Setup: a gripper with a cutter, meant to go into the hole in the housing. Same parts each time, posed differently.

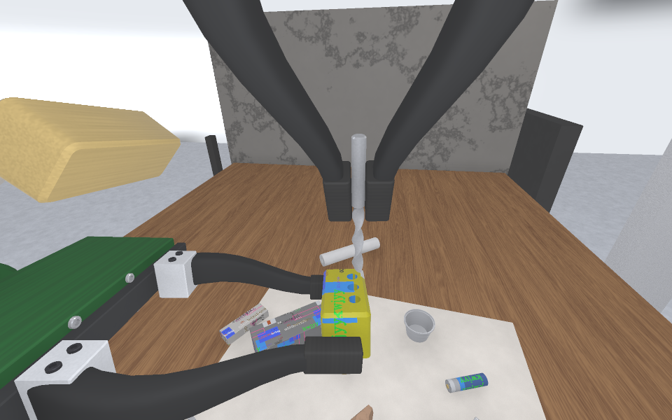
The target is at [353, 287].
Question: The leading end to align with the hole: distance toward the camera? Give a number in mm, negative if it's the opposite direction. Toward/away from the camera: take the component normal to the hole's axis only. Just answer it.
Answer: +2.3
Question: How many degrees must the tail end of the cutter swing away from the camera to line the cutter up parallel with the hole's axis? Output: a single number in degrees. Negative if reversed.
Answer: +15.6
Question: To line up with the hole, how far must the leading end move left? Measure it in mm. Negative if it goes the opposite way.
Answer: +2.2
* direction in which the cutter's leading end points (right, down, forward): [0.03, 0.83, 0.55]

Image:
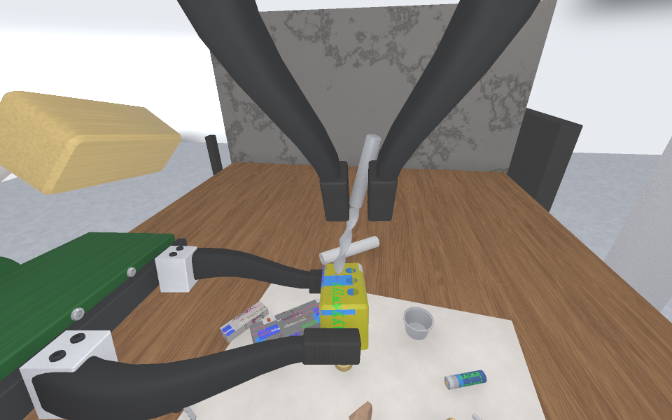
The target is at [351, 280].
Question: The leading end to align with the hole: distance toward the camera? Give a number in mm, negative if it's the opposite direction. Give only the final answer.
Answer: -2.2
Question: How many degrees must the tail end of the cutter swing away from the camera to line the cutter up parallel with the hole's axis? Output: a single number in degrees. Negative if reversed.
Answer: +12.7
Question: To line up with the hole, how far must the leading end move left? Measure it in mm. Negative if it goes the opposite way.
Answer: -6.8
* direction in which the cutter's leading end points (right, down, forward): [-0.20, 0.84, 0.50]

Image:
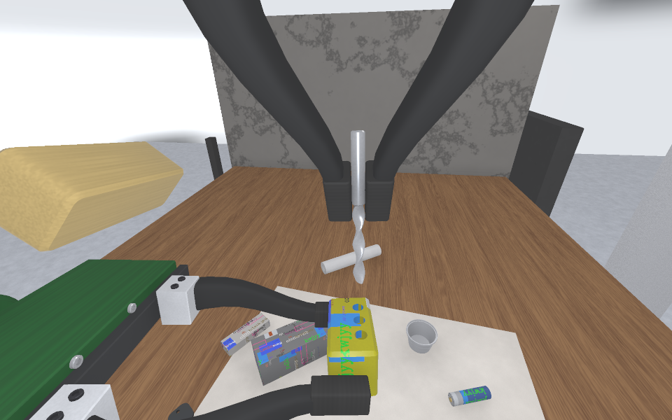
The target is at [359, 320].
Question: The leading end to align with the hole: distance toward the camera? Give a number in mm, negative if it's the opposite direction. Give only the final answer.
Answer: 0.0
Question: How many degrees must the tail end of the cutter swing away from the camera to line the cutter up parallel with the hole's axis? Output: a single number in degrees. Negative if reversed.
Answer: 0.0
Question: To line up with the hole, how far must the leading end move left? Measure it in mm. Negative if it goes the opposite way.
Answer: 0.0
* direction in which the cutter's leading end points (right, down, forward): [0.03, 0.95, 0.30]

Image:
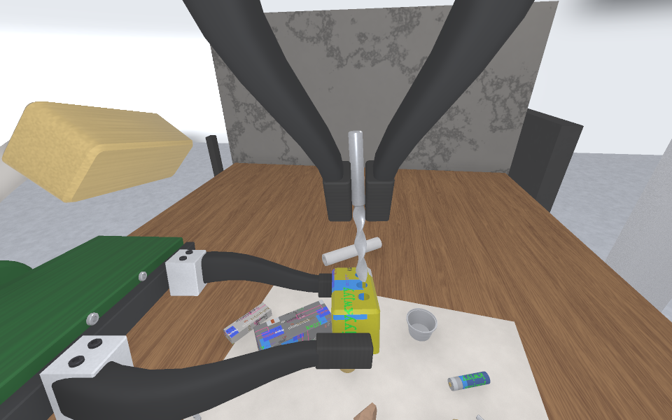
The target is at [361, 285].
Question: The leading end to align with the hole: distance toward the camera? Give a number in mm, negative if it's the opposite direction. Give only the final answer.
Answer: -8.5
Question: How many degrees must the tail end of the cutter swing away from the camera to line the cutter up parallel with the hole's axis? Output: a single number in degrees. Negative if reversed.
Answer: +2.8
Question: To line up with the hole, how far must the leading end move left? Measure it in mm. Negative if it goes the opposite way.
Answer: +0.1
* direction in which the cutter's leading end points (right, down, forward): [0.07, 0.94, 0.35]

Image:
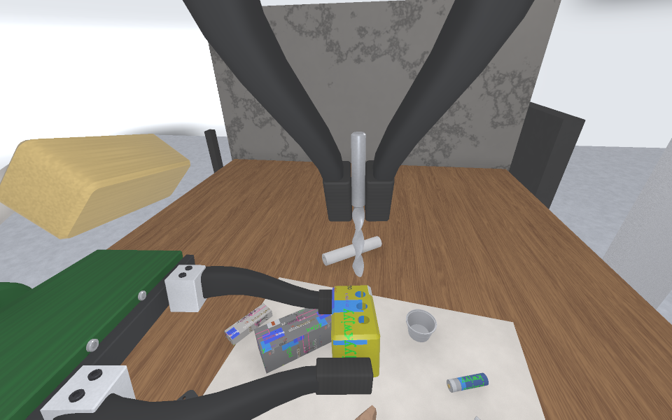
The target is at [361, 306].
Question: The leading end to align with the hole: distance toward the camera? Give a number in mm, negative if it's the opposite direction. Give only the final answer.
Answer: -0.4
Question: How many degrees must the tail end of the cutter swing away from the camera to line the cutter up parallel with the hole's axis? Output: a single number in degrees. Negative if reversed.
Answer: +8.6
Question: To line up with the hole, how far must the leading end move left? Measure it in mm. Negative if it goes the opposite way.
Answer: -1.7
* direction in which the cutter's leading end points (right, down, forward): [0.03, 0.88, 0.47]

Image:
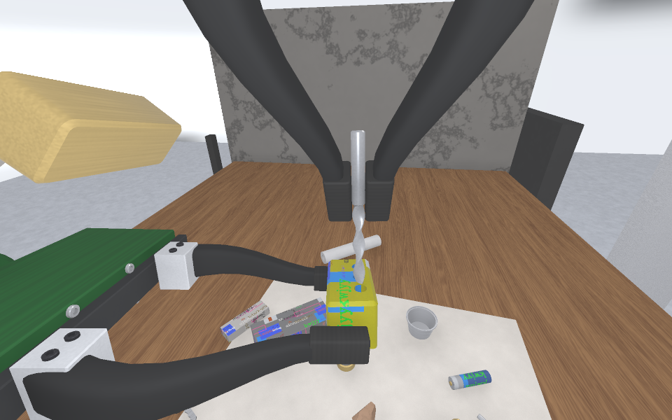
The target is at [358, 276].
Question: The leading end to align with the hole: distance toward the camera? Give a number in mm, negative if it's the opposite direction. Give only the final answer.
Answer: -5.3
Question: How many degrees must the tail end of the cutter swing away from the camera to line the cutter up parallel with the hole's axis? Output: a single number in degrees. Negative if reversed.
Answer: 0.0
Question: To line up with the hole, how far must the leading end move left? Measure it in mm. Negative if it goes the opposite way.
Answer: +0.1
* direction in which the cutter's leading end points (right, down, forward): [0.03, 0.95, 0.30]
